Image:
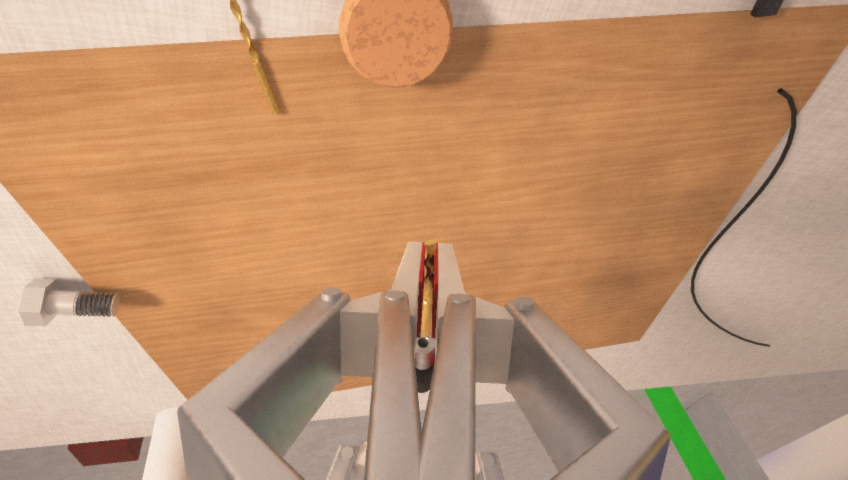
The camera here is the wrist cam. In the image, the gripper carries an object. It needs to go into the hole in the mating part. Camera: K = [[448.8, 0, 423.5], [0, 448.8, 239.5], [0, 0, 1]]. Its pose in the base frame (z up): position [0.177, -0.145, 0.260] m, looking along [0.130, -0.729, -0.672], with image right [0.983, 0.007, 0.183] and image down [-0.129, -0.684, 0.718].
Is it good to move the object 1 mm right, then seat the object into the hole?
Not yet. That move goes the wrong way. Move the object 1 mm left. Then guide it straight in.
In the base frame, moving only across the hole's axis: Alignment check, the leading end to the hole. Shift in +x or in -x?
-x
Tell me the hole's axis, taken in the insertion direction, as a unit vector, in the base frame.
[0.00, -1.00, -0.06]
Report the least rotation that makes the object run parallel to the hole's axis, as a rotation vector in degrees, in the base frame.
[0, 0, 0]
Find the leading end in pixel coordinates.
(426, 334)
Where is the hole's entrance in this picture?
(423, 342)
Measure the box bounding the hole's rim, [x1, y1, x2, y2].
[417, 337, 428, 347]
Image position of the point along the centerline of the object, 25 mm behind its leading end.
(427, 302)
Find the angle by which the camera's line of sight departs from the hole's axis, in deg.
27°
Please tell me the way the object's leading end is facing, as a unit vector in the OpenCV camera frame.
[-0.02, 0.64, 0.77]
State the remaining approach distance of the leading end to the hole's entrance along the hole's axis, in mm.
7 mm
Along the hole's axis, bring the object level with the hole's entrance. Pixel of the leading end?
(425, 342)
